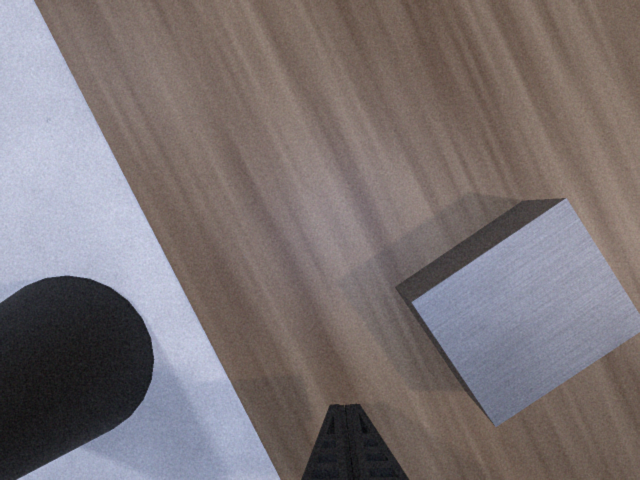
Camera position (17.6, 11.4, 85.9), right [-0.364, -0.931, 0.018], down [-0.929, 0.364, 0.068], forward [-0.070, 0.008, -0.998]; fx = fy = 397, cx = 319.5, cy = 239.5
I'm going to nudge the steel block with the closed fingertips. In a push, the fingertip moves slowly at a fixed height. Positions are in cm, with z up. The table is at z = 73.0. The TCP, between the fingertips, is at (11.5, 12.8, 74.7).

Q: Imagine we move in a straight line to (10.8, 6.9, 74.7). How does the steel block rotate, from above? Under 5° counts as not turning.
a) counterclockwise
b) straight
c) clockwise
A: a

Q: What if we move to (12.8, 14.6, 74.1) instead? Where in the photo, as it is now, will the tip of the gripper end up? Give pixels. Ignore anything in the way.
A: (270, 396)

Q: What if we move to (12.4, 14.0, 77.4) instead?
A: (287, 469)

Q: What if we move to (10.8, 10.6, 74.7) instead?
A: (420, 419)
